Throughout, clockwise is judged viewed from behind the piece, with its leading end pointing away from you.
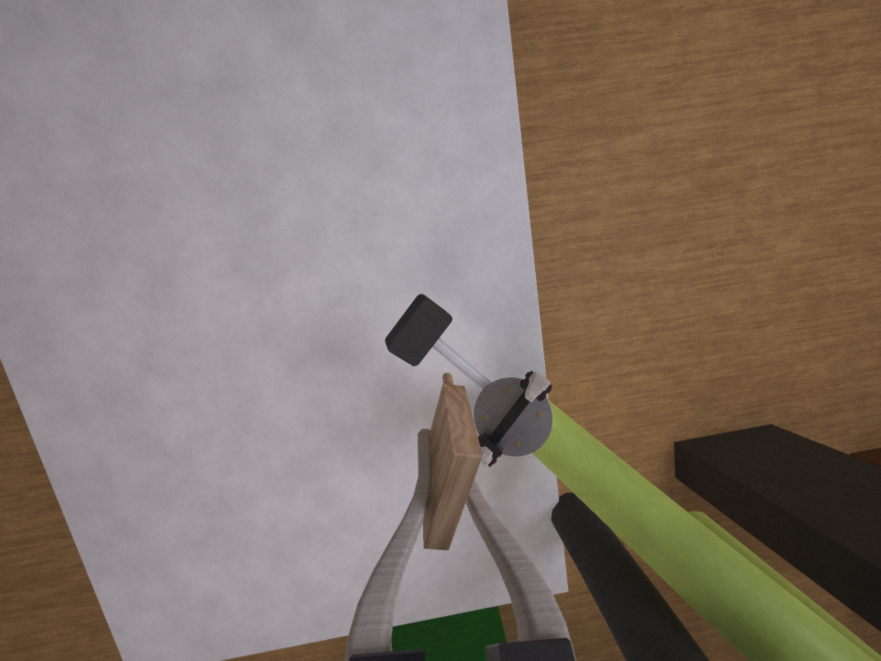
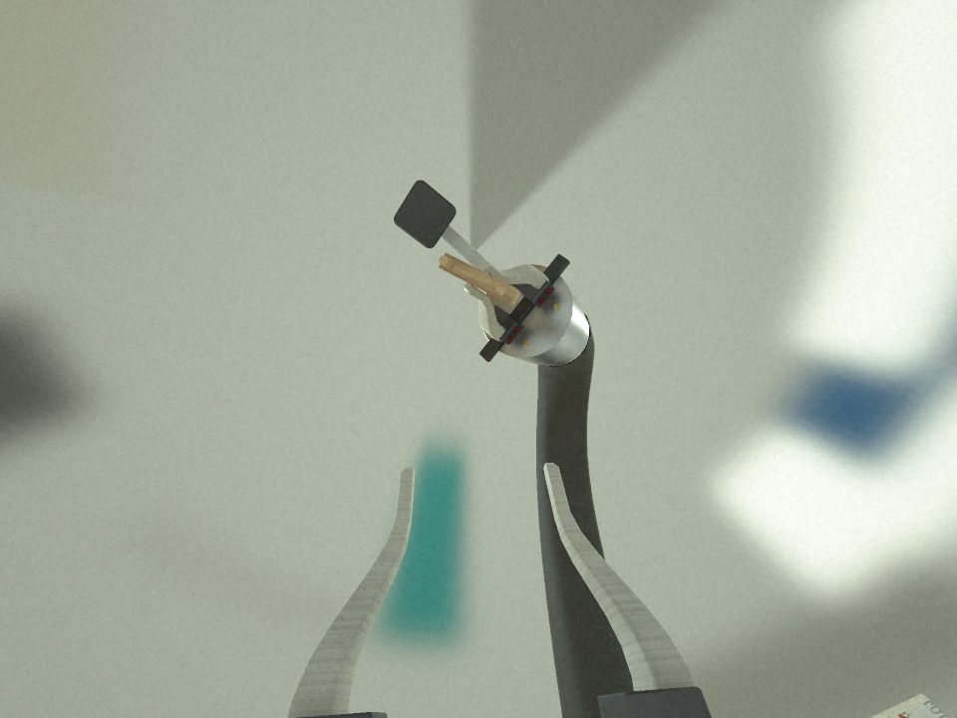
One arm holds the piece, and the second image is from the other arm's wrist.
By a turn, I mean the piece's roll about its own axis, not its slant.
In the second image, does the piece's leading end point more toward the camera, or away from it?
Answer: Toward
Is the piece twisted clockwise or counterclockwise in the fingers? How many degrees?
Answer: 11° clockwise
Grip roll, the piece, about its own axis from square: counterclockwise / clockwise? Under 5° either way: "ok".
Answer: Clockwise
